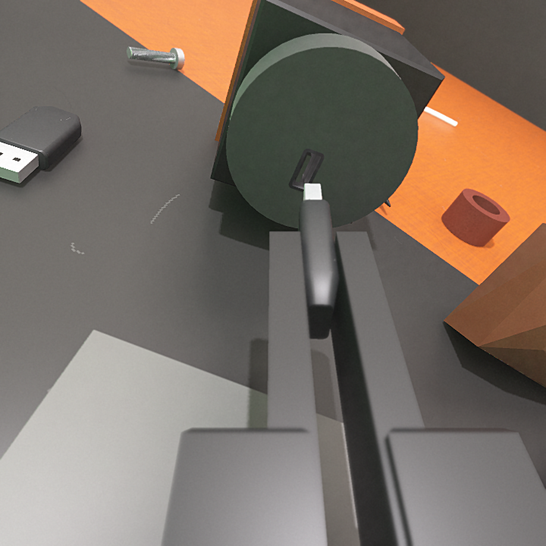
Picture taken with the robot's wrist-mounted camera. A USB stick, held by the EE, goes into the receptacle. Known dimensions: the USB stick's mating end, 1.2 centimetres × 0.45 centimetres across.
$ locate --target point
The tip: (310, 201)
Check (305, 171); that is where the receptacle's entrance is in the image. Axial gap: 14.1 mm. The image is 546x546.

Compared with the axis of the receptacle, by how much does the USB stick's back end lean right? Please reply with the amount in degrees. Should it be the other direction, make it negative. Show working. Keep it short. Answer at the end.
Tip at (310, 201)
30 mm back along its center line: (315, 272)
If it were straight, that would be at (320, 274)
The difference has a component of 4.3 px left
At about 4.35 px/mm, that's 4.3 / 4.35 = 1.0 mm
Its back end leans asin(1.0 / 30) = 2° that way, so its tip points right
So: -2
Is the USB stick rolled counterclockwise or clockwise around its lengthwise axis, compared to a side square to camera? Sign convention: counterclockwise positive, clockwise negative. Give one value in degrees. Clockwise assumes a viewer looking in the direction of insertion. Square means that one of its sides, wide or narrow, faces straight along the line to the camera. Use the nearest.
-7
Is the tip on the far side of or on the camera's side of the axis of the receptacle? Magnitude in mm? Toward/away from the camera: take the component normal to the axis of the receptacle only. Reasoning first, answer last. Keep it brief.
Tip at (310, 201), receptacle at (305, 171)
Gap along the axis ≈ 14.1 mm
Pushed straight in, it lands at (307, 177)
Its miss has a component of 5.9 px away from the camera
Scale that way ≈ 2.85 px/mm
Offset = 5.9 / 2.85 = 2.1 mm
So: far side, 2.1 mm
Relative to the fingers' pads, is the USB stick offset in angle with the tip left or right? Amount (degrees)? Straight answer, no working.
right, 2°
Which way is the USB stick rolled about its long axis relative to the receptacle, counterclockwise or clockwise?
counterclockwise
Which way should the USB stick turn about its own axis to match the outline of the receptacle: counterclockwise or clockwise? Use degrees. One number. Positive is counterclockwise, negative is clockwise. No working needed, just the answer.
-20
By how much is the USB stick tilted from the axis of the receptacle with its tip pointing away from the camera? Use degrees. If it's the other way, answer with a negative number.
1
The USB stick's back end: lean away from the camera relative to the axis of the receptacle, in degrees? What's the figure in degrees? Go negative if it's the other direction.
-1
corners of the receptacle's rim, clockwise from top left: (306, 151), (321, 156), (305, 189), (291, 185)
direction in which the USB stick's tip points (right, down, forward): [0.04, -0.68, 0.73]
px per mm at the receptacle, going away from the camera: 2.9
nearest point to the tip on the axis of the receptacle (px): (309, 195)
